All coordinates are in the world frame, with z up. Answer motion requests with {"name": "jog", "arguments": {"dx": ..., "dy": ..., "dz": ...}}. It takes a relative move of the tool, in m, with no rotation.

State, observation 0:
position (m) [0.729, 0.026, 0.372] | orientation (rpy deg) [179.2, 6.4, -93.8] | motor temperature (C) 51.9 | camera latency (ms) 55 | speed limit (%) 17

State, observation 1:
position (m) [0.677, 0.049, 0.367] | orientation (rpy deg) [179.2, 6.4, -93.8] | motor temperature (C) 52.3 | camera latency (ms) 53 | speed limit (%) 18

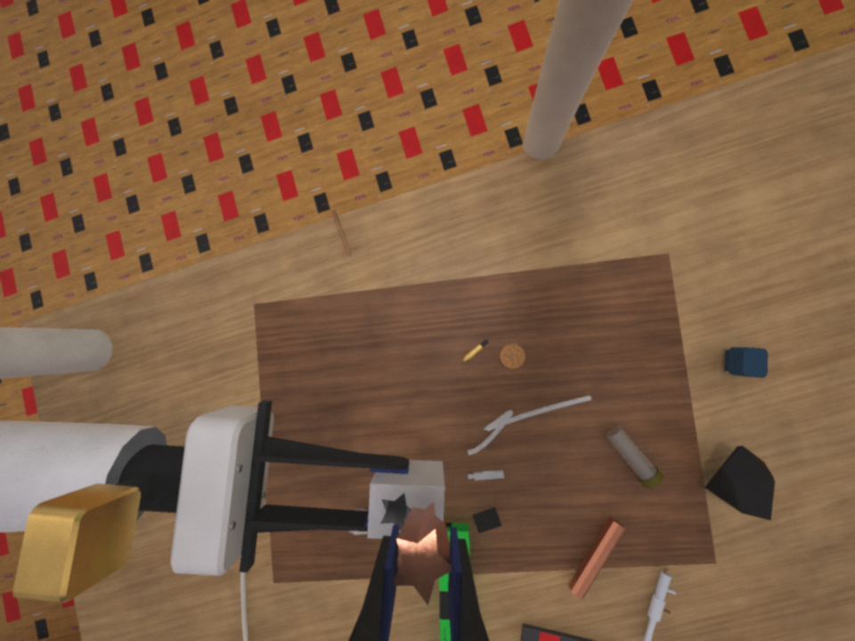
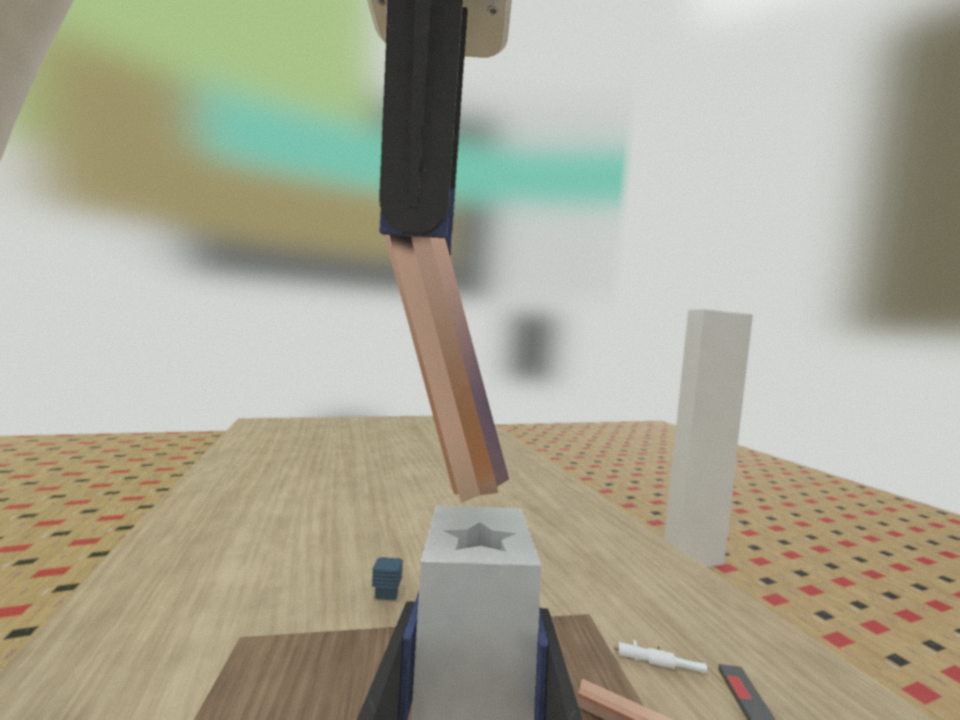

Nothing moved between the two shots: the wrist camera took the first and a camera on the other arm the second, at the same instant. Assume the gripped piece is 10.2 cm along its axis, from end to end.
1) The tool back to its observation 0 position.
{"name": "jog", "arguments": {"dx": 0.052, "dy": -0.023, "dz": 0.005}}
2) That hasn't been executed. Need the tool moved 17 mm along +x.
{"name": "jog", "arguments": {"dx": 0.017, "dy": 0.000, "dz": 0.000}}
